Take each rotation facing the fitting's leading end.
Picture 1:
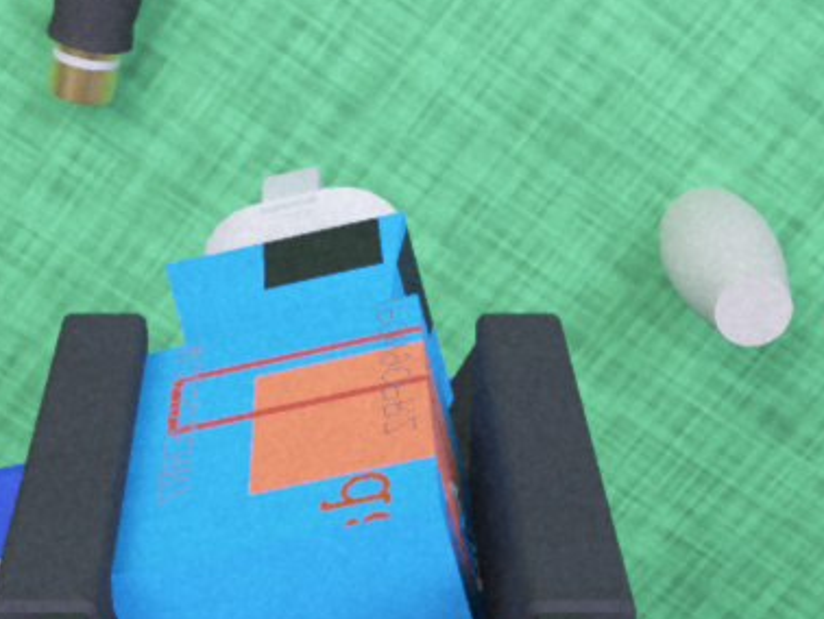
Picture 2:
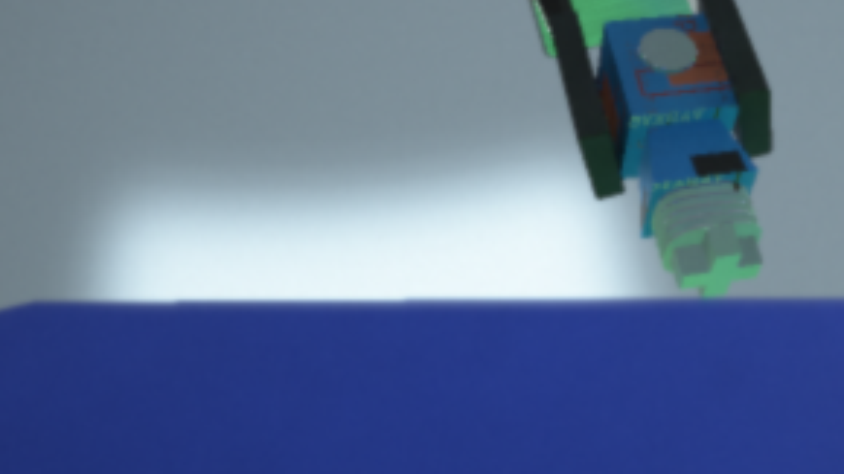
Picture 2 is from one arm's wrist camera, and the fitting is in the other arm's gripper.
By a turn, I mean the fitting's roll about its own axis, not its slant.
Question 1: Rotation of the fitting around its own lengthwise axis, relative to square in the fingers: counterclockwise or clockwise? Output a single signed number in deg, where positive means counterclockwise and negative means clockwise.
-14
